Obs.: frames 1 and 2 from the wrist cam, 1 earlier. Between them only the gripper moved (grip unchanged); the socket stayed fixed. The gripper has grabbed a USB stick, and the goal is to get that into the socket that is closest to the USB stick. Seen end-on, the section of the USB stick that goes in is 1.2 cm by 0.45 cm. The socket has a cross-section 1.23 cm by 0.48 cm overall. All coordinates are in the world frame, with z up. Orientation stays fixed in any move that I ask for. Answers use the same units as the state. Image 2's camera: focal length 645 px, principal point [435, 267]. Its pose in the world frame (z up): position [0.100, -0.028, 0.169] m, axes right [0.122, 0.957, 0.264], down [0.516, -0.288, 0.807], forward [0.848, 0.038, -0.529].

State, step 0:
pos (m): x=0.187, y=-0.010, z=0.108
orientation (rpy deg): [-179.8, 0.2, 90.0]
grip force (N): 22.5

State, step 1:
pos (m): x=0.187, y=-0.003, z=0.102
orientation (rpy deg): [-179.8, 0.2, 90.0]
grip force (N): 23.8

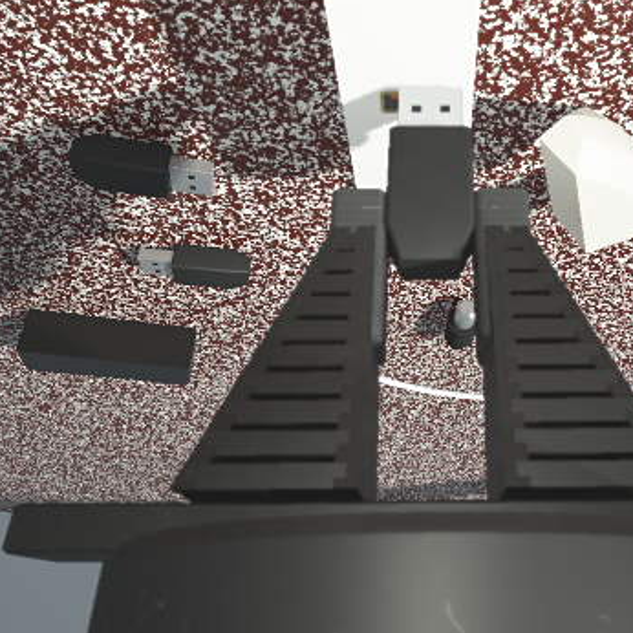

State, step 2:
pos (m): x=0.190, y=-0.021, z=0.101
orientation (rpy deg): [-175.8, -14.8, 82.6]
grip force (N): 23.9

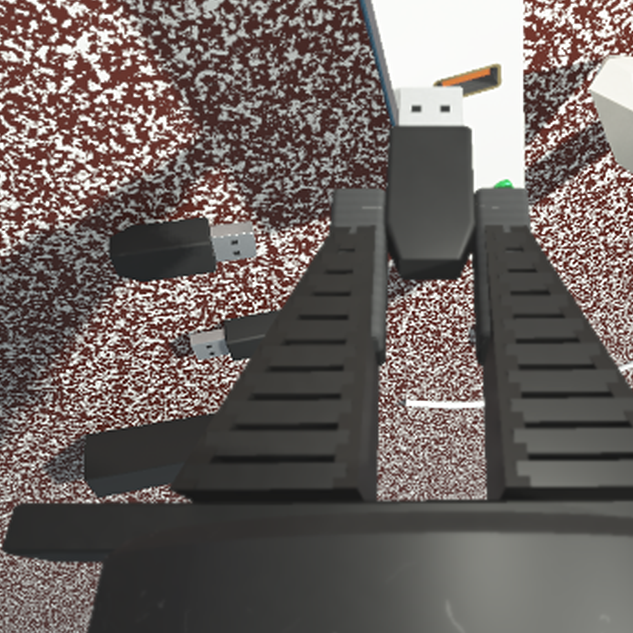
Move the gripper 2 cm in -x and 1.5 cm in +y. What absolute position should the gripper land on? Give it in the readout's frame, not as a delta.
x=0.170, y=-0.006, z=0.101
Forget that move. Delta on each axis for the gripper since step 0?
x=0.003, y=-0.011, z=-0.007
